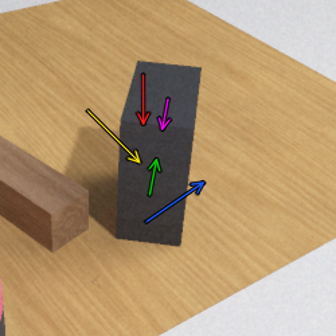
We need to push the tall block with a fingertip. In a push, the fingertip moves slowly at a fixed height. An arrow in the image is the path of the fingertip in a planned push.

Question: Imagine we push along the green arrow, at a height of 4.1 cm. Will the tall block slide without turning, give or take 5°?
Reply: Yes.
